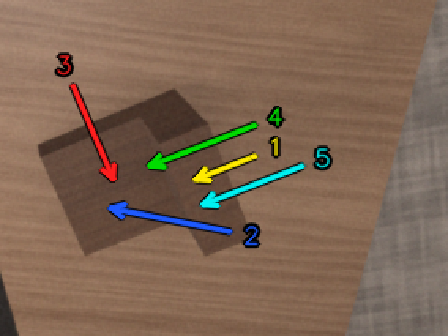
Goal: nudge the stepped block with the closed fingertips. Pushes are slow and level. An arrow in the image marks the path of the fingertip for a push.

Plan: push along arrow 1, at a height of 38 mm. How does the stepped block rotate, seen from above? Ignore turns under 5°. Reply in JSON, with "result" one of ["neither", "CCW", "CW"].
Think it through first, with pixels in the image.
The push goes from (254, 156) to (195, 179).
In the image, it goes mostly left.
The center of mass is at (152, 173). Projected to the push's height, it's at (164, 193).
The push's line passes through the center of mass.
Pushing left, through the center of mass, slides it with almost no turn.
Answer: {"result": "neither"}
